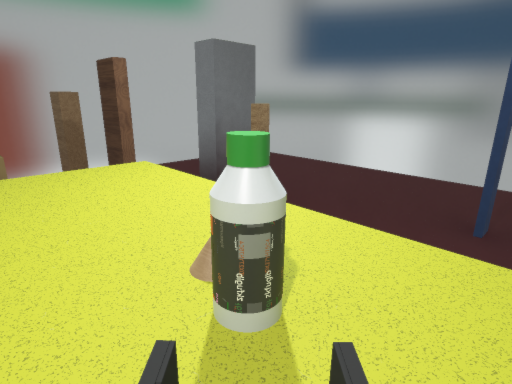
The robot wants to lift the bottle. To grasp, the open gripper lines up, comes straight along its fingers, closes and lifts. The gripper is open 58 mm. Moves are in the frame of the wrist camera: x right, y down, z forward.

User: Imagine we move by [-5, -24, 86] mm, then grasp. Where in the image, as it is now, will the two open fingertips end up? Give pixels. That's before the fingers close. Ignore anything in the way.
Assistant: [201, 254] and [291, 255]

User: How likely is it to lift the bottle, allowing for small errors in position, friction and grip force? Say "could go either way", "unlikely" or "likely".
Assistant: unlikely

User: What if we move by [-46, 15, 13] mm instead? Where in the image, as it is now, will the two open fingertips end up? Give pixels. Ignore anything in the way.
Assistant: [75, 382] and [213, 383]

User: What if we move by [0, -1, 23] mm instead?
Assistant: [190, 334] and [318, 335]

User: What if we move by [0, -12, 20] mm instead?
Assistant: [188, 312] and [319, 313]

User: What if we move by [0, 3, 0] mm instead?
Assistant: [177, 369] and [330, 371]

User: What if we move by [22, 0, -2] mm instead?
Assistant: [234, 365] and [390, 367]

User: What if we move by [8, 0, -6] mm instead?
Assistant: [195, 371] and [355, 372]

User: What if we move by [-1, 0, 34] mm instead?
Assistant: [193, 325] and [313, 326]
